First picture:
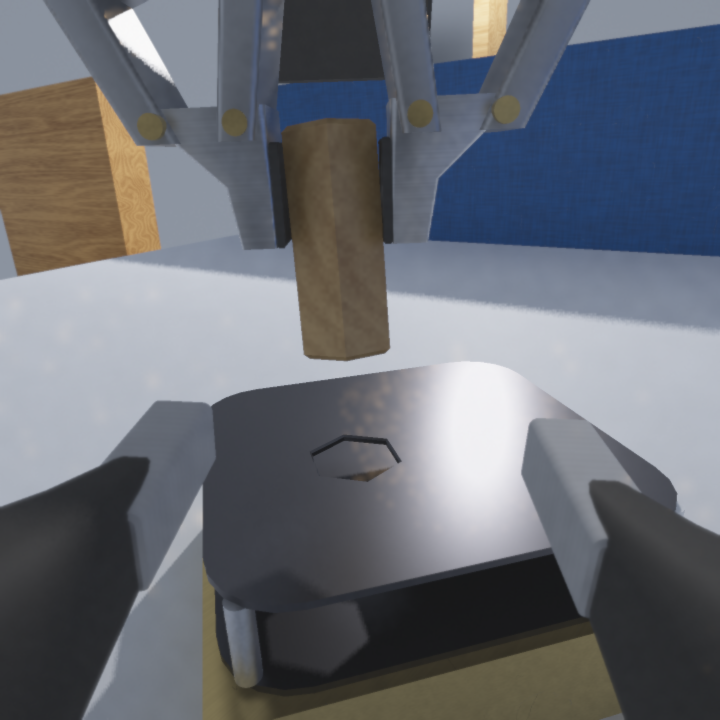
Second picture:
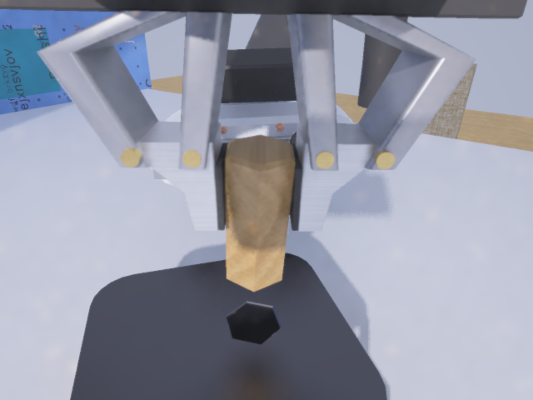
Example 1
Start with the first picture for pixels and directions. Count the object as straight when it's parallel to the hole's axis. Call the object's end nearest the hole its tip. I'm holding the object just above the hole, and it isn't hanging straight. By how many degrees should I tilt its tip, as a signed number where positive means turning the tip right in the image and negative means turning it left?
-2°
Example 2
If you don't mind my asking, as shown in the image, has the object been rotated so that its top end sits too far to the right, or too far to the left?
Its top end sits 2° too far to the left.
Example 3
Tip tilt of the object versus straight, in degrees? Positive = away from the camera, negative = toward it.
-7°
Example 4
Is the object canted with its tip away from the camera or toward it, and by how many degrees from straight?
Tip toward the camera, 7°
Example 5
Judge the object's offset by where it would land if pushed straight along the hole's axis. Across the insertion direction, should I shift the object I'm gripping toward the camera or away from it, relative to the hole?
I should shift it toward the camera.
